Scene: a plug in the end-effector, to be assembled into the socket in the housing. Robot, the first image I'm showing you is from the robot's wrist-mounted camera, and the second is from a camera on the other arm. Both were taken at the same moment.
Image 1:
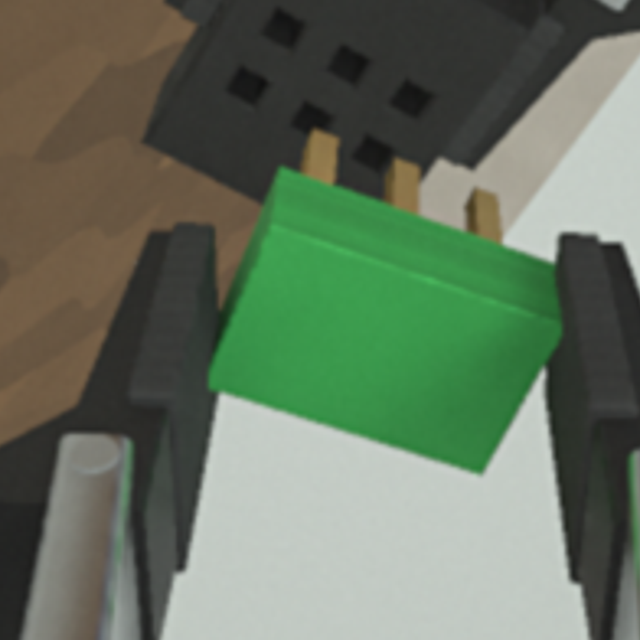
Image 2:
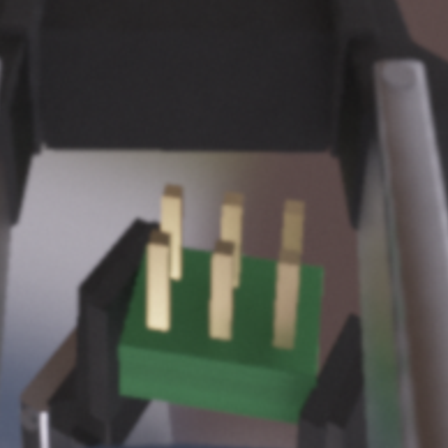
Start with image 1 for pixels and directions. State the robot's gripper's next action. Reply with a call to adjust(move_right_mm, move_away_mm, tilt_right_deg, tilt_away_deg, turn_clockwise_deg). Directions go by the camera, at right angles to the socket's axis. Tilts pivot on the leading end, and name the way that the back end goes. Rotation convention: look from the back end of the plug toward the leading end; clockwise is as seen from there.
adjust(-9.8, 0.7, 0, 0, 10)

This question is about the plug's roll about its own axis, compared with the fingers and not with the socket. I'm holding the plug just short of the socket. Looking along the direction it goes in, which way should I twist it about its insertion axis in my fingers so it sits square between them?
Counterclockwise
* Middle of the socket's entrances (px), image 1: (328, 95)
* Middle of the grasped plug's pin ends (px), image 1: (385, 206)
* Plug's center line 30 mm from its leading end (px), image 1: (382, 338)
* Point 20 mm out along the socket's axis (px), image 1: (321, 155)
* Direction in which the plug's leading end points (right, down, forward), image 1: [0.01, -0.45, 0.89]
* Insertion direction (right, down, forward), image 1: [0.01, -0.45, 0.89]
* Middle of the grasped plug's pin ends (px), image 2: (228, 222)
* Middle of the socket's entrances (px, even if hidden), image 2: (187, 53)
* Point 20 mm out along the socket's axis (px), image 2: (185, 142)
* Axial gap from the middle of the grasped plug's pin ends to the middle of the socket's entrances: 34.4 mm
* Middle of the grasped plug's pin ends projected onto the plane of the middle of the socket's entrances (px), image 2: (234, 72)
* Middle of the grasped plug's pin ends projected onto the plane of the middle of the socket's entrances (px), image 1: (388, 95)
